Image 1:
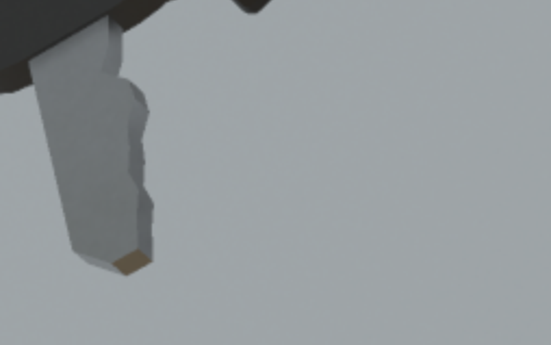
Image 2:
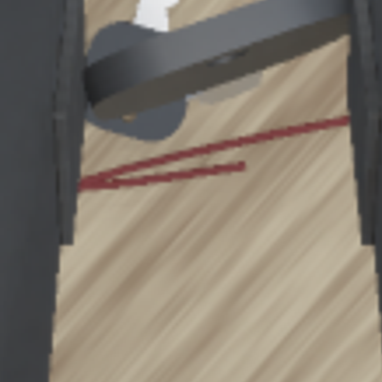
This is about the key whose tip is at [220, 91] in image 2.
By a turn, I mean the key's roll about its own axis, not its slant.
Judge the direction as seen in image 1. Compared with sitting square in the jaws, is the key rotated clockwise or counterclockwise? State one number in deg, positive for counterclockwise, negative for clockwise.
-20
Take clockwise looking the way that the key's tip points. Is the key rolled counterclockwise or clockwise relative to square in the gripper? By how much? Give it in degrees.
Counterclockwise, 20°
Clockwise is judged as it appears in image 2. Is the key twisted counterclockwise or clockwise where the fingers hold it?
Counterclockwise
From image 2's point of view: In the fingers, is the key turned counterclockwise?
Yes
